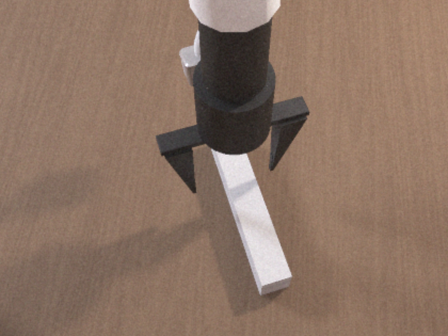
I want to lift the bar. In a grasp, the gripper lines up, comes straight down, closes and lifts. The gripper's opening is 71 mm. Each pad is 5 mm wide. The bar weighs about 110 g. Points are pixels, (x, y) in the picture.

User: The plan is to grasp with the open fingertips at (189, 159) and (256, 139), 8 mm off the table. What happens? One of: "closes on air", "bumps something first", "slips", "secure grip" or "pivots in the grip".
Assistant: secure grip
